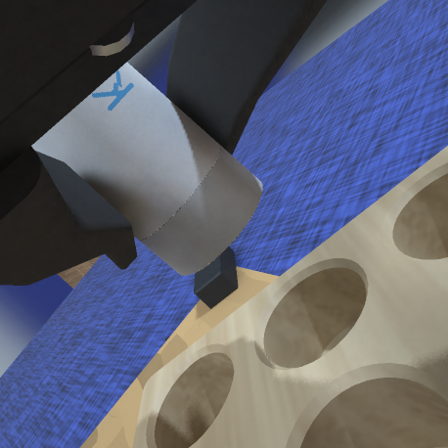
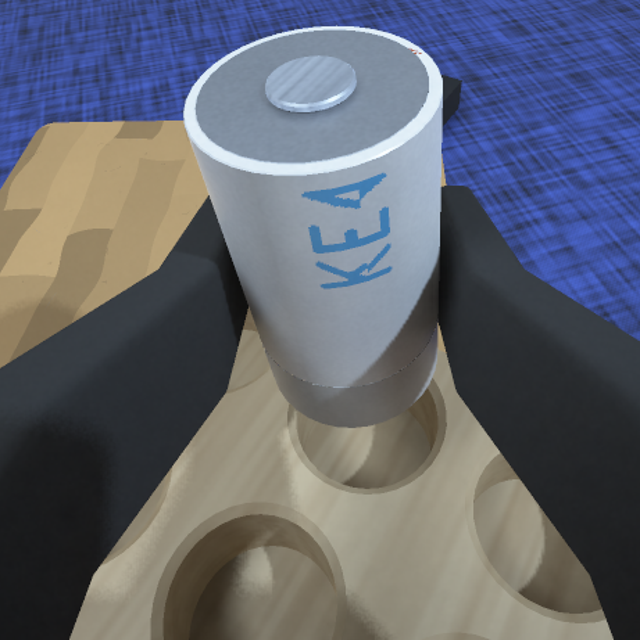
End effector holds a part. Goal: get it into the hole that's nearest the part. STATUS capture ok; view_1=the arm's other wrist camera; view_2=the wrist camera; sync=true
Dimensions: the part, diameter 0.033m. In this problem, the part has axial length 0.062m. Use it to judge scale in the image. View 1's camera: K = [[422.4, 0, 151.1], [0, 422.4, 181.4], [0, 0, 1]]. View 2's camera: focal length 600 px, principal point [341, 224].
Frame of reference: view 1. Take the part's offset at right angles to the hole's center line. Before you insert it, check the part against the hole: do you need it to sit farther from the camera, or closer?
Farther
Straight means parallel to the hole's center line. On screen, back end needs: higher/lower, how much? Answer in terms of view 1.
Higher, 4°
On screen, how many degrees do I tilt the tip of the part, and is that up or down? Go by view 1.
4°, down
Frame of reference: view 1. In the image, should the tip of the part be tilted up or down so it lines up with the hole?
down
